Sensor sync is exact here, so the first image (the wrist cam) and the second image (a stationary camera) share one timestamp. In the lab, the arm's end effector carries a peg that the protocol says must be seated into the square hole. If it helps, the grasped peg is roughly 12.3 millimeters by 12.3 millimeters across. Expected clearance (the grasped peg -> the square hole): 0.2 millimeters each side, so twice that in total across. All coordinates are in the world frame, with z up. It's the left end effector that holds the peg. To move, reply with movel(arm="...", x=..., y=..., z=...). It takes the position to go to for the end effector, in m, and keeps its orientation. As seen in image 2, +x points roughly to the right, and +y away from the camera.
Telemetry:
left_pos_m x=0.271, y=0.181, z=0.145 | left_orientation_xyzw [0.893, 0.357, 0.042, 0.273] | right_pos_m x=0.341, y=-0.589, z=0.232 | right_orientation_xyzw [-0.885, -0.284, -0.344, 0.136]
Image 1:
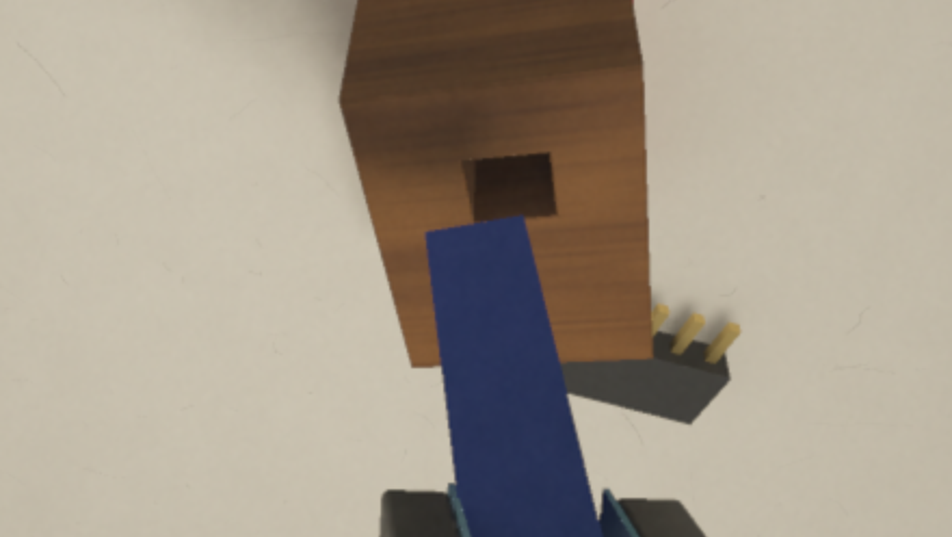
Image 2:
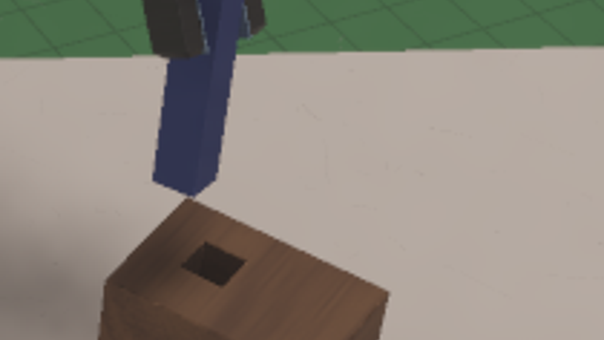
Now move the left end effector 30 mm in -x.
movel(arm="left", x=0.241, y=0.181, z=0.145)
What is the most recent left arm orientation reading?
[0.893, 0.357, 0.042, 0.273]
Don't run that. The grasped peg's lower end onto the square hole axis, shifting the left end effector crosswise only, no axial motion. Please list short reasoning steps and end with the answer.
Now at x=0.271, y=0.181, z=0.145
Move by x=0.010, y=-0.003, z=0.000
x: 0.271 + 0.010 = 0.281
y: 0.181 - 0.003 = 0.178
z: 0.145 + 0.000 = 0.145
So: movel(arm="left", x=0.281, y=0.178, z=0.145)
